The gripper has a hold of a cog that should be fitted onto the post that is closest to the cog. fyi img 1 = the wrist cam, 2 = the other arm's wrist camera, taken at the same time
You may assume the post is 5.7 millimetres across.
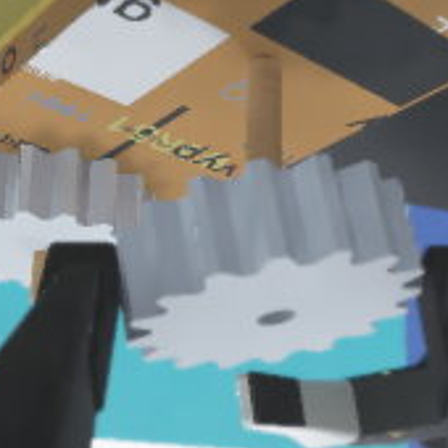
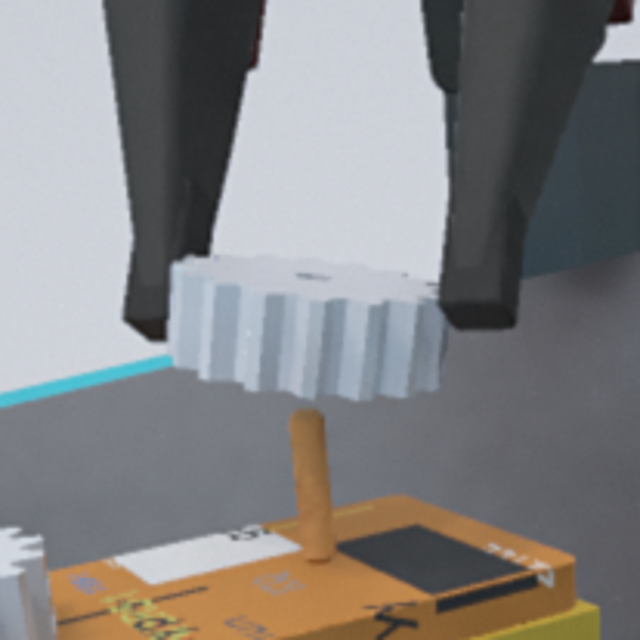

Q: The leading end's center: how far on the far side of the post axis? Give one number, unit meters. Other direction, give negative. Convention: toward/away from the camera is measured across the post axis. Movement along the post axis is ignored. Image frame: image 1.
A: -0.003

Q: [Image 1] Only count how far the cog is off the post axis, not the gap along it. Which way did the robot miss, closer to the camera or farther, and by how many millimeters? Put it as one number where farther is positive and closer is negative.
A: -3 mm

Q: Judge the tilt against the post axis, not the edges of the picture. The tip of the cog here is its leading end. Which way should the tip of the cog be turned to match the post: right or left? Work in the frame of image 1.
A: Right

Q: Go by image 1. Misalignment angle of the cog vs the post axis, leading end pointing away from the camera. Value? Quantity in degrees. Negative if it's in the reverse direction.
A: 2
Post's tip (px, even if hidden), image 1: (263, 202)
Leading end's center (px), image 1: (258, 231)
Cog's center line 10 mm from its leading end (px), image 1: (271, 291)
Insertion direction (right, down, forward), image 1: [0.02, -0.96, 0.28]
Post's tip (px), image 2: (305, 410)
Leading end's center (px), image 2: (305, 366)
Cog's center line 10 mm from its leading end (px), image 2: (311, 303)
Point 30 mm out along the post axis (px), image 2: (286, 214)
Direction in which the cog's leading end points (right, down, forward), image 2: [-0.10, 0.92, 0.39]
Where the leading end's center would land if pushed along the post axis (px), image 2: (308, 405)
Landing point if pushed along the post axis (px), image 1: (258, 192)
